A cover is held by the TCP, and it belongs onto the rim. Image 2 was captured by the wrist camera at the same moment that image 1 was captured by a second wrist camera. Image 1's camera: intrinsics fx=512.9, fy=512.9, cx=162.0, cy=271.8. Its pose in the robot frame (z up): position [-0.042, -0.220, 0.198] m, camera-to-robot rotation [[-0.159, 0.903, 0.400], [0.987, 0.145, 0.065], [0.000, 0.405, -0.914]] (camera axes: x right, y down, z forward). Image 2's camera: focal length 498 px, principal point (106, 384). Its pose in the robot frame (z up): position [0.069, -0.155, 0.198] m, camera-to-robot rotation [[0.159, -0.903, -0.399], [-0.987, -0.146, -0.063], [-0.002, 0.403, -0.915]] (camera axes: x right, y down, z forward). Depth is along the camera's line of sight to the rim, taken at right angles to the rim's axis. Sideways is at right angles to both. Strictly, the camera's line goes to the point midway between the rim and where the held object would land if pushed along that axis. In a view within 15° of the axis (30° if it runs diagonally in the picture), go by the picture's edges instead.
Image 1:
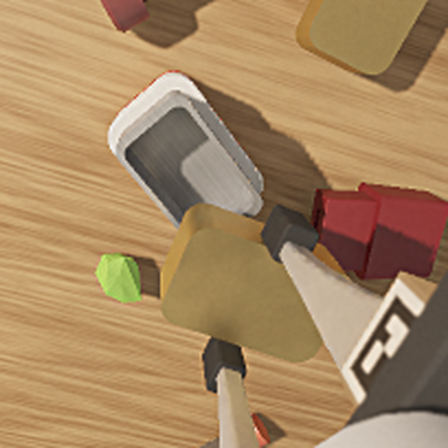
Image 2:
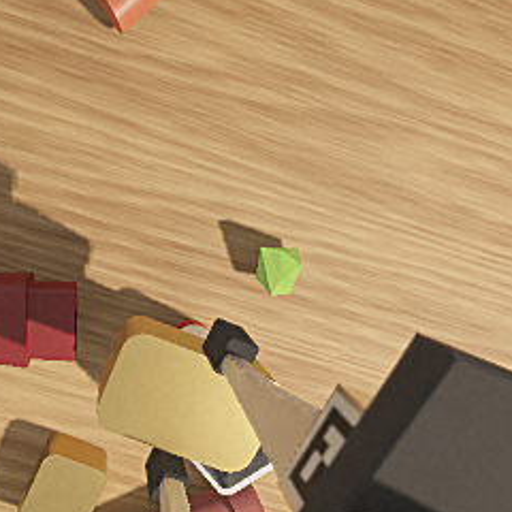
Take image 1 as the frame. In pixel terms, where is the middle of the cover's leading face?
(244, 267)

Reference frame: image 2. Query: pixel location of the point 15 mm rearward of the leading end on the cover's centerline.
(187, 400)

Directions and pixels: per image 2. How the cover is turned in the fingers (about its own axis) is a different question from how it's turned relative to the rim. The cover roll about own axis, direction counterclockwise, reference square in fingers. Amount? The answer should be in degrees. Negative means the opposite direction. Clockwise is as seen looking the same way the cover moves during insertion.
0

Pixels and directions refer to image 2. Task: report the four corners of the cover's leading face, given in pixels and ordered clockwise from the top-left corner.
(128, 309), (270, 363), (227, 444), (93, 396)

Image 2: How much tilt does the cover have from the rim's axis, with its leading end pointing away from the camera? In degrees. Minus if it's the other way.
2

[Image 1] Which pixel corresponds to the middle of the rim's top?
(190, 178)

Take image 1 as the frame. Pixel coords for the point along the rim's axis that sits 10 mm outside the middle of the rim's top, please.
(192, 186)

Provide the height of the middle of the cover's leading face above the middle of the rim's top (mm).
7.2 mm

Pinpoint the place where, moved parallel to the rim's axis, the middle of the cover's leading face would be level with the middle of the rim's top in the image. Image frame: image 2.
(177, 371)

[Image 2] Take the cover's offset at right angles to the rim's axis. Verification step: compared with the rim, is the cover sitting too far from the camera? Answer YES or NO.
NO

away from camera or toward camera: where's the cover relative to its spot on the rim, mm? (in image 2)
toward camera, 29.4 mm

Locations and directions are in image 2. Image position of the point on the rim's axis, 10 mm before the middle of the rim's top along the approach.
(228, 455)

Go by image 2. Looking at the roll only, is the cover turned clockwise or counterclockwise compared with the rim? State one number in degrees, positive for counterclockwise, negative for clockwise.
30

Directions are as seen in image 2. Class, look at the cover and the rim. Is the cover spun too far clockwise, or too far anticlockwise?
anticlockwise

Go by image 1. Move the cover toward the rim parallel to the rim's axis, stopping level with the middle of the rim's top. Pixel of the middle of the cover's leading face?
(241, 258)

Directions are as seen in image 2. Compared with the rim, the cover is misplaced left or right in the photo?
Left

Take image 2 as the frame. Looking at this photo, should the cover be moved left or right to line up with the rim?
It should be moved right.

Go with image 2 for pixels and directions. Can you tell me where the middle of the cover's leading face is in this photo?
(180, 380)

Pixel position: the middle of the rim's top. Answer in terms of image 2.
(221, 440)
